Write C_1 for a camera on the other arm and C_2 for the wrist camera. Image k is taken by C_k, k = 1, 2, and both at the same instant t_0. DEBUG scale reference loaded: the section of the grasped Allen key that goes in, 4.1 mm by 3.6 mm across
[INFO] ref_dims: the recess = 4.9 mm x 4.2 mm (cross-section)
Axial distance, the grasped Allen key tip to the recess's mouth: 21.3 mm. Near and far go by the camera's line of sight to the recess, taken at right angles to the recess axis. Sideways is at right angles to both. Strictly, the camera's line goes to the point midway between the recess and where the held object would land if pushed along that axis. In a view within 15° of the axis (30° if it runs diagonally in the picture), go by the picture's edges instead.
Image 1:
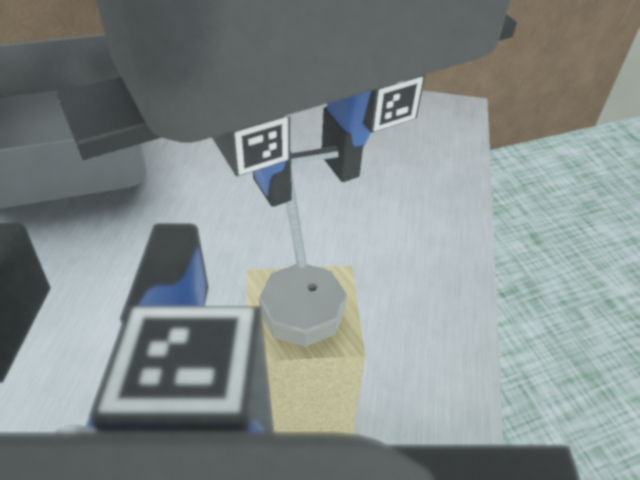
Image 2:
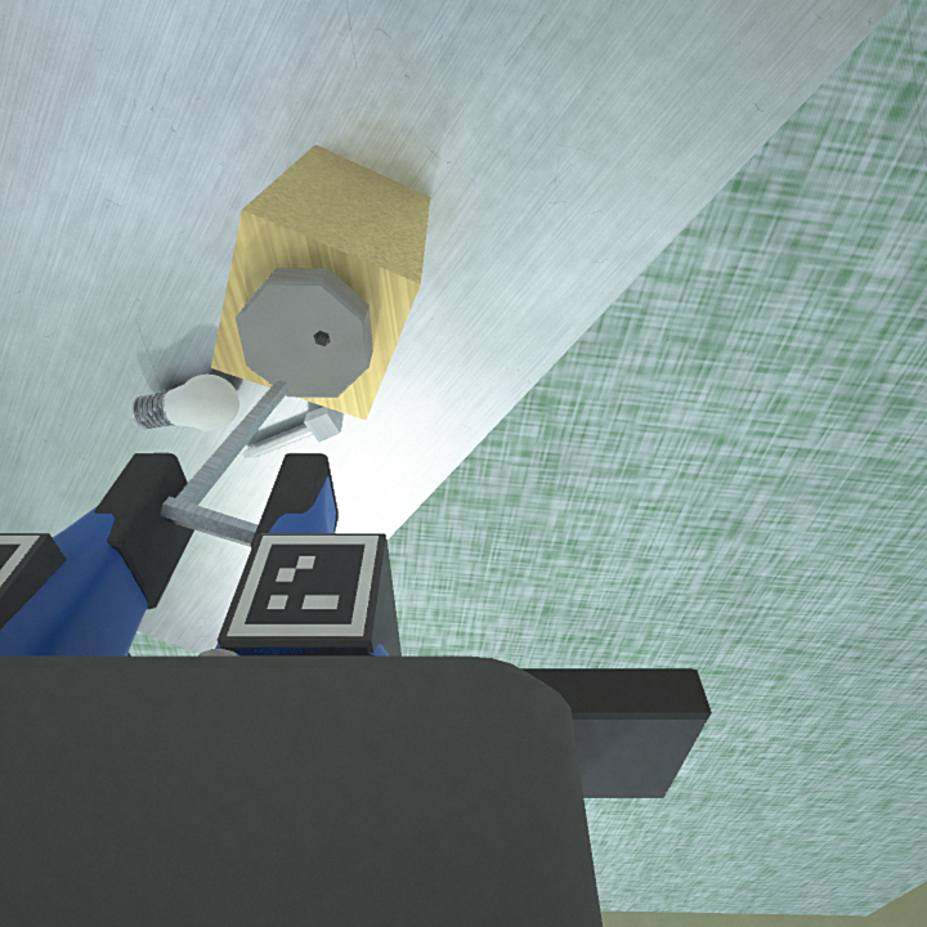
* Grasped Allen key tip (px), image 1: (301,264)
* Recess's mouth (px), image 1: (312,287)
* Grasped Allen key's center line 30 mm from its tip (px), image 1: (292,207)
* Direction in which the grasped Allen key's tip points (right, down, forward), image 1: [0.08, 0.72, 0.69]
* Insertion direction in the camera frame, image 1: [-0.04, 0.69, 0.73]
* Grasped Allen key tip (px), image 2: (281,387)
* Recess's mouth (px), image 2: (322,338)
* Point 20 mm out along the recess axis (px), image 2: (307,374)
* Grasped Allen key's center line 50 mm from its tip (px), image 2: (180,508)
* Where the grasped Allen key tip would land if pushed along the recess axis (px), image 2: (299,348)
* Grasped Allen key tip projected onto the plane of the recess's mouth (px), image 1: (301,297)
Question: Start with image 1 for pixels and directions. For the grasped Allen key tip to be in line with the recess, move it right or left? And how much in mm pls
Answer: Right, 4 mm
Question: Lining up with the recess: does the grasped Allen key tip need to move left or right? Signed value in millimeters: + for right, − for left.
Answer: 4
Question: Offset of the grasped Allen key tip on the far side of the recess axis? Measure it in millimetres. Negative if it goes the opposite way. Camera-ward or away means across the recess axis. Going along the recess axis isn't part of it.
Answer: -6
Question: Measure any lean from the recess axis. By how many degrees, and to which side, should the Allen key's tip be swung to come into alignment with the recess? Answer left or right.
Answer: 7 degrees, left
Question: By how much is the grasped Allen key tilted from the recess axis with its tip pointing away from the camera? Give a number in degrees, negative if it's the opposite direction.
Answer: -3
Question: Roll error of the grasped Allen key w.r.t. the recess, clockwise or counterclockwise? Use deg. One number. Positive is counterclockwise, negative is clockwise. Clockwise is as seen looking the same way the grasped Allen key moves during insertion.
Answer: 4
